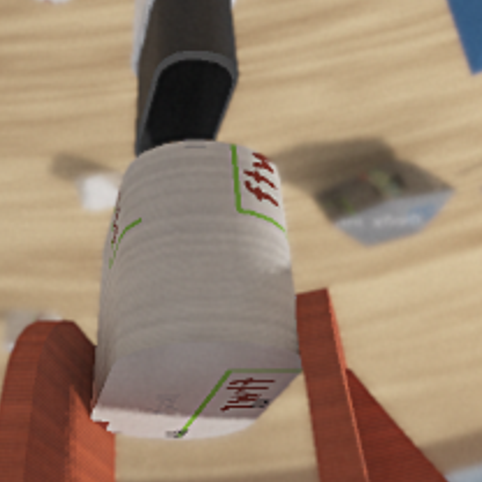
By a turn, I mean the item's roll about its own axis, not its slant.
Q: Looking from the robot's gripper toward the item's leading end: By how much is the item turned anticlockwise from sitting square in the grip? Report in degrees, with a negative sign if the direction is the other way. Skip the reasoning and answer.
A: -25
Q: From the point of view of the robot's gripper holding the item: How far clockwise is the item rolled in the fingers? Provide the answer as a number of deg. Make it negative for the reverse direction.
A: 25
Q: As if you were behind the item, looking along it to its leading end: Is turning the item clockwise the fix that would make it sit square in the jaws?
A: no
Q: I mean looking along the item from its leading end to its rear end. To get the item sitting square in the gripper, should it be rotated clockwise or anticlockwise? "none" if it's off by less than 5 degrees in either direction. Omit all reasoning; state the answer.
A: clockwise
